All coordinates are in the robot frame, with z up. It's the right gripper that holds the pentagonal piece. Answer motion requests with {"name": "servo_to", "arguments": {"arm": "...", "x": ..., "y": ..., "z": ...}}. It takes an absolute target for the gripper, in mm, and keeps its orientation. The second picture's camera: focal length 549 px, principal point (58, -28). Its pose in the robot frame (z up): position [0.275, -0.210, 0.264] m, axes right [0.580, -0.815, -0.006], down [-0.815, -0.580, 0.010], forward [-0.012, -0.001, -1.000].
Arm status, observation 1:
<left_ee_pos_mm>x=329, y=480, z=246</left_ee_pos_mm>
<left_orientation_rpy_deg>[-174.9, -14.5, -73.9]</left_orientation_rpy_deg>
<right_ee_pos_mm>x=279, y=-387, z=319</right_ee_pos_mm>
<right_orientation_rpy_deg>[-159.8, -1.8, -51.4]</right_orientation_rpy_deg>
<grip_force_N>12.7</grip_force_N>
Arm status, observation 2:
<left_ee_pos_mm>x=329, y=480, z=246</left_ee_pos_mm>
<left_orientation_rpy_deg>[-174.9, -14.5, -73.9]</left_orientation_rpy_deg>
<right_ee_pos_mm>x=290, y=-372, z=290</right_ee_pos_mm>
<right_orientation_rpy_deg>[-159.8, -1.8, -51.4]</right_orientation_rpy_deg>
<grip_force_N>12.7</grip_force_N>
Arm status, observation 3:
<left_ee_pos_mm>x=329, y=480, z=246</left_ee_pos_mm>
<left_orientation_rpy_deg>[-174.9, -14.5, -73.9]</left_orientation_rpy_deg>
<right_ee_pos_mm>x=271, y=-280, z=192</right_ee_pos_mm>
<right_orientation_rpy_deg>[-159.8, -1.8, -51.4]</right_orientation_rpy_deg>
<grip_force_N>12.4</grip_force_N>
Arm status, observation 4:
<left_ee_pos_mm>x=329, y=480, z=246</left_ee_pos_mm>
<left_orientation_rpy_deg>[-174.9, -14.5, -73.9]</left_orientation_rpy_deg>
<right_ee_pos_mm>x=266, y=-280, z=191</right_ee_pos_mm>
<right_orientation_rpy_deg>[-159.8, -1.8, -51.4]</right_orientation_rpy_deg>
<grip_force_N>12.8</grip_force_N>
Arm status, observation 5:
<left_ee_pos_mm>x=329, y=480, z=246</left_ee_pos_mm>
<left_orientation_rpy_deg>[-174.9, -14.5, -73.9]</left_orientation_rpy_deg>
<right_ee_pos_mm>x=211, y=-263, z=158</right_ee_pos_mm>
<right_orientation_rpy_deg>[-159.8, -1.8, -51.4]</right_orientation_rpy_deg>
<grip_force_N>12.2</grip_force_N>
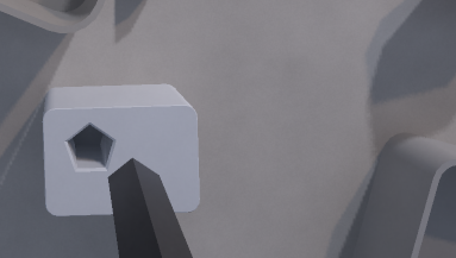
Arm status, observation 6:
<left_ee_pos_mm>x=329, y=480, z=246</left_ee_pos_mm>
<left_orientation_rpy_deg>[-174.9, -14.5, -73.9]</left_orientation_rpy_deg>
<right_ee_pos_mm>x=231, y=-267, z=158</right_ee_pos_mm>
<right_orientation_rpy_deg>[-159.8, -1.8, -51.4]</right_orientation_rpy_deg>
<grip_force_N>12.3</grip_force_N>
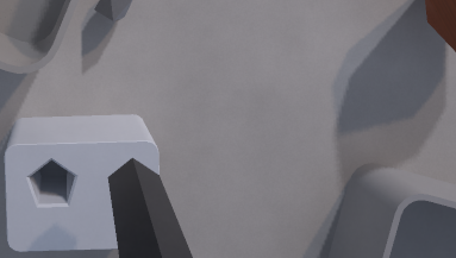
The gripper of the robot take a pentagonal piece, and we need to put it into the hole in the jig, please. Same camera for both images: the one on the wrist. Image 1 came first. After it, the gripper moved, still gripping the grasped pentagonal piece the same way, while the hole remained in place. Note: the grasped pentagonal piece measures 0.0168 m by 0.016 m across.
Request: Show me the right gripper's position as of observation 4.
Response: x=266, y=-280, z=191

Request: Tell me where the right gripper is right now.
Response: x=231, y=-267, z=158

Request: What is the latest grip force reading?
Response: 12.3 N
